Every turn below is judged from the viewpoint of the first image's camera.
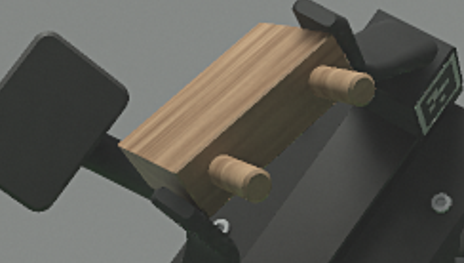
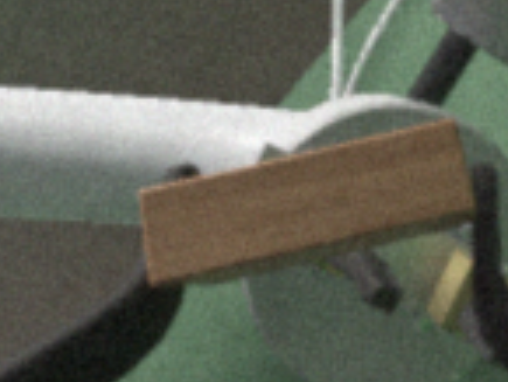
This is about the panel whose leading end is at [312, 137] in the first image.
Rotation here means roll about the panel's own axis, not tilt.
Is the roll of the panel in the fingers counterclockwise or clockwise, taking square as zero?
Clockwise
